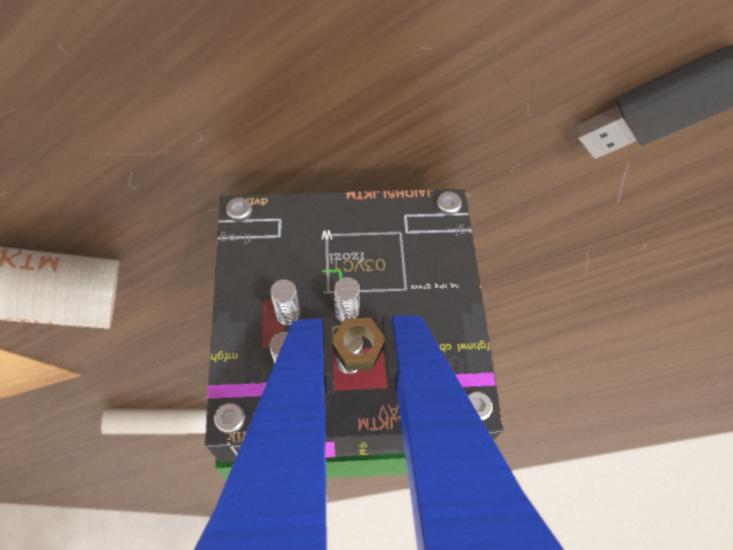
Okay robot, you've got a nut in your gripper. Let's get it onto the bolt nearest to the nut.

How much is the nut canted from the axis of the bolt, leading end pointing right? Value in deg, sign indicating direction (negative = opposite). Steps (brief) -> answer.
Leading end at (358,349)
10 mm back along its center line: (359,330)
If it were straight, that would be at (359,330)
The difference has a component of 0.1 px left
At about 5.08 px/mm, that's 0.1 / 5.08 = 0.0 mm
Its rear end leans asin(0.0 / 10) = 0° that way
So: 0

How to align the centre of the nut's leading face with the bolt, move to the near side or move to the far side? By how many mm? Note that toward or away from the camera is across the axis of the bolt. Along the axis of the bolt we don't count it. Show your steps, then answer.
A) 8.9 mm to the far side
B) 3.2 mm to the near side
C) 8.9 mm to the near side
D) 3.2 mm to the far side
Leading end at (358,349), bolt at (349,341)
Gap along the axis ≈ 3.9 mm
Pushed straight on, it lands at (357,355)
Its miss has a component of 13.8 px to the near side
Scale that way ≈ 4.32 px/mm
Offset = 13.8 / 4.32 = 3.2 mm
So: D
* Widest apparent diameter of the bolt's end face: 26 px
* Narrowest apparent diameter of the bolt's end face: 25 px
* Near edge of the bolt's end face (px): (349,353)
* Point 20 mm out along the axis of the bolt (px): (350,302)
